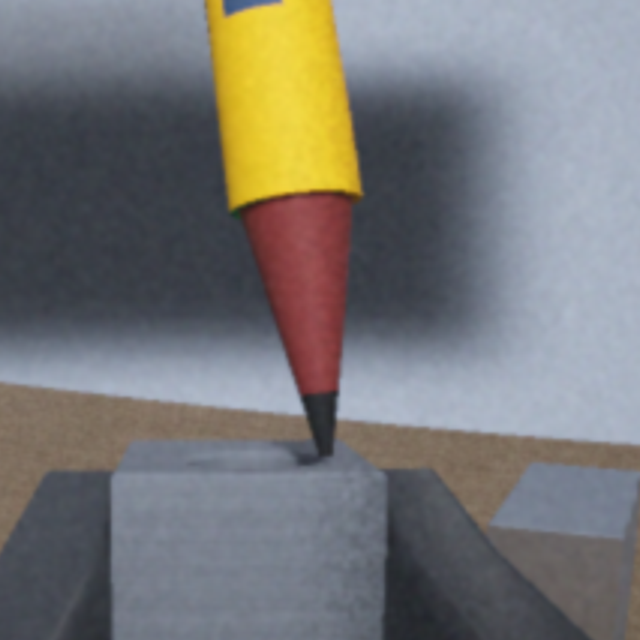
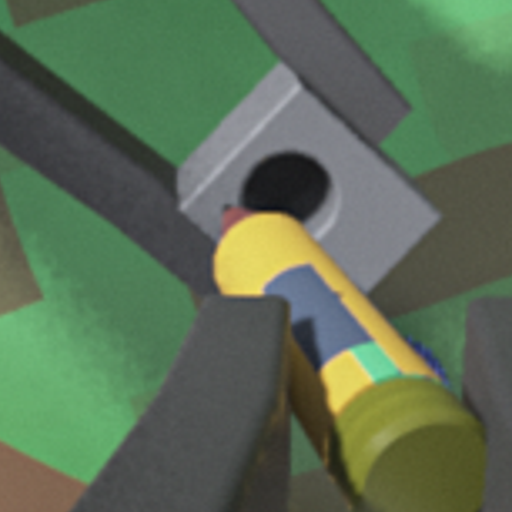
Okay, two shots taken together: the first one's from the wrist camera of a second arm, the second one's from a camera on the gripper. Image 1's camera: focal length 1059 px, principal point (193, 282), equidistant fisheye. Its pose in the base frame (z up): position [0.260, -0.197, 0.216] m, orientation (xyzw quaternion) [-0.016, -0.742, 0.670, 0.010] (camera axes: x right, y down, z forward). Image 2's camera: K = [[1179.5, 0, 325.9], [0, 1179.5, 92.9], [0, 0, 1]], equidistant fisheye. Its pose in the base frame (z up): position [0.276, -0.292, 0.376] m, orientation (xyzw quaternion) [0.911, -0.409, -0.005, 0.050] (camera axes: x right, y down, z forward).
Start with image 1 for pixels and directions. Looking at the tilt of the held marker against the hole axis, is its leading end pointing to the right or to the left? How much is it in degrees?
right, 7 degrees
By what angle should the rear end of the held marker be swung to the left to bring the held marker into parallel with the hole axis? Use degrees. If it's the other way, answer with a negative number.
-7
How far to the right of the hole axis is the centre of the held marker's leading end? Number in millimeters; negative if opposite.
9
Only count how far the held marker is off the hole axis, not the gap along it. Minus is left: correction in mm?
-9 mm
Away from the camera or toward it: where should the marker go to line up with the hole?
Away from it
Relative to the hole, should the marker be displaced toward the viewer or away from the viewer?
Away from the viewer
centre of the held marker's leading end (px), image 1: (326, 456)
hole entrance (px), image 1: (250, 459)
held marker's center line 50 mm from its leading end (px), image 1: (271, 27)
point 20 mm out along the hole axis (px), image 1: (250, 286)
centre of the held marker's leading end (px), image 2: (227, 208)
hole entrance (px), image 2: (289, 199)
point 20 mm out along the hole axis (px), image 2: (303, 237)
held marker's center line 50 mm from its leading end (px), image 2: (307, 320)
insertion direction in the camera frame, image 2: [-0.13, -0.20, 0.97]
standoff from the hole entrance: 1 mm
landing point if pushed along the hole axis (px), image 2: (226, 206)
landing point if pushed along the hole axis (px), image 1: (326, 466)
